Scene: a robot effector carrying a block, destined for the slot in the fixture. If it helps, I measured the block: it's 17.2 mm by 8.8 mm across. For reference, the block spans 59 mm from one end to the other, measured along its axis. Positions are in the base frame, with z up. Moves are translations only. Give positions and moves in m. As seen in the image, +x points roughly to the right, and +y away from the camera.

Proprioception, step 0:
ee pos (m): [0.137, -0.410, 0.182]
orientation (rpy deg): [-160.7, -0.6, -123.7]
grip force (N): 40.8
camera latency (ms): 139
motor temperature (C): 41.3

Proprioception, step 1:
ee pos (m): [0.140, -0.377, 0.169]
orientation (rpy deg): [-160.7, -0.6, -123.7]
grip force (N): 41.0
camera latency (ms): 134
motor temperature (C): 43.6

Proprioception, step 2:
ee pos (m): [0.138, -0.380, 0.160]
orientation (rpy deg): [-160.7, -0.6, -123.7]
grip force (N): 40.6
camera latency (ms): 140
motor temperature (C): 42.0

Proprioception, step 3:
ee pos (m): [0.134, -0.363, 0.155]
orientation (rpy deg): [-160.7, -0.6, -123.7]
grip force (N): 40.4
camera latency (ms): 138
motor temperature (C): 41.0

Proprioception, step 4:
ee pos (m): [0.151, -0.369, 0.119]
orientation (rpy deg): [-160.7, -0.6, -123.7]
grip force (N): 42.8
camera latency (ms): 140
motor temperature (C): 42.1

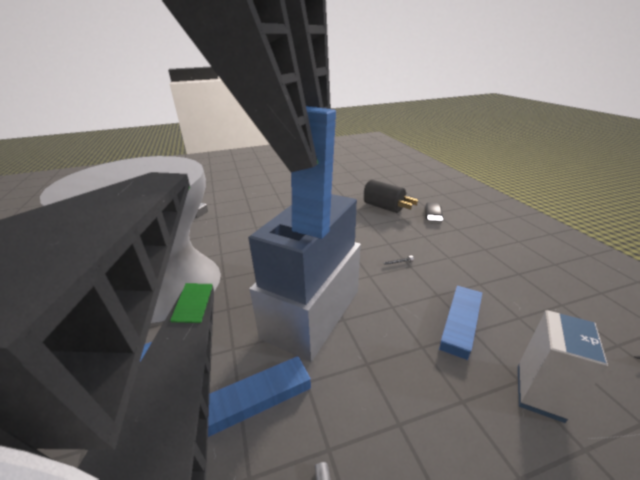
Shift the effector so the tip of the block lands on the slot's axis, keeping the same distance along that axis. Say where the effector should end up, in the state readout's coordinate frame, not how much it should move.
[0.140, -0.361, 0.119]
